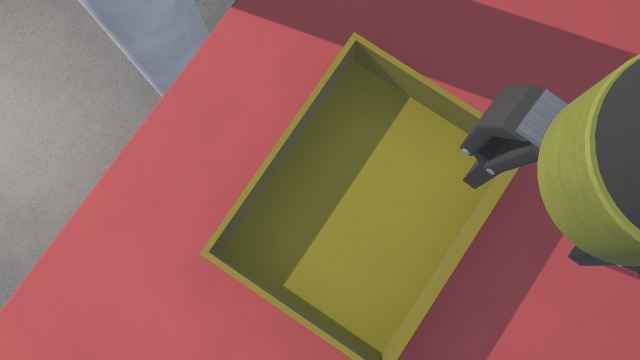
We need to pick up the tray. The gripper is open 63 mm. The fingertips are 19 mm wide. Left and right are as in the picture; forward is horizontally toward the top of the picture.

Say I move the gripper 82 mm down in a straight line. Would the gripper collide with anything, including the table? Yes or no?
Yes
